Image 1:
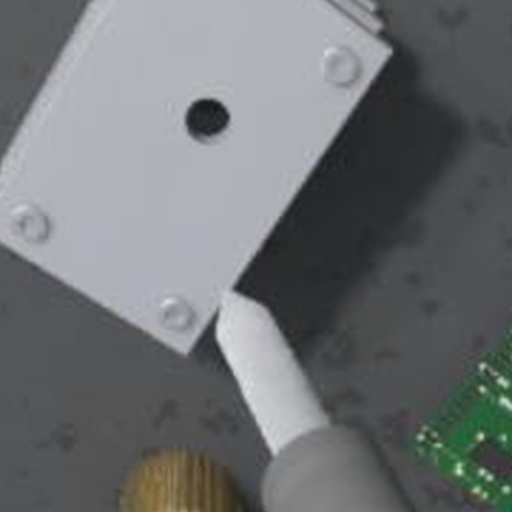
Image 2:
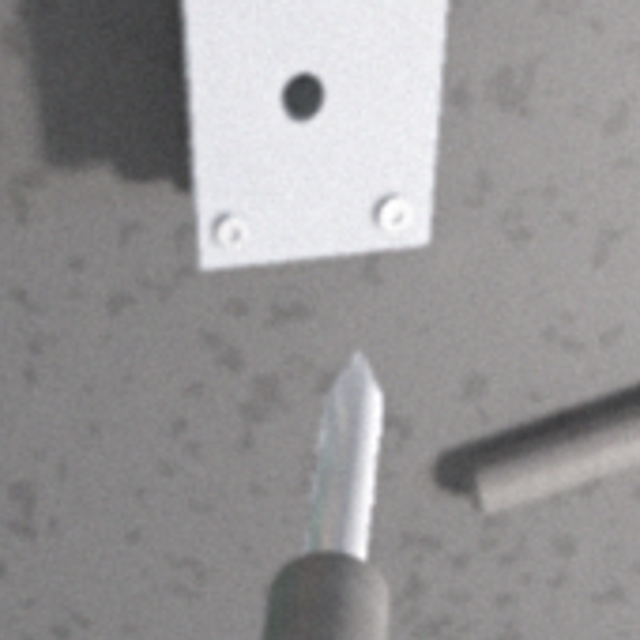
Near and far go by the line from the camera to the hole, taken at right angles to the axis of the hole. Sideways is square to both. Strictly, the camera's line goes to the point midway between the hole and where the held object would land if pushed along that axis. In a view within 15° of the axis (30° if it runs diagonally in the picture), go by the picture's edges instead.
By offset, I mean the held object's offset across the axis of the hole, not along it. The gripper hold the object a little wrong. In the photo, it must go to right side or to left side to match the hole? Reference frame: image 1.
Left side

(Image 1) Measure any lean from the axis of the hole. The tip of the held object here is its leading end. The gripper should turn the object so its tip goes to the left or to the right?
So the tip goes to the right.

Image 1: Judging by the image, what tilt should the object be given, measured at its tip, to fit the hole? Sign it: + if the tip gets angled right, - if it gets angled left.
12°

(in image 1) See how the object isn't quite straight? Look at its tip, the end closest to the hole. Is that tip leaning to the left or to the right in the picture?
Left

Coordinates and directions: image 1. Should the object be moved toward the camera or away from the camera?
away from the camera
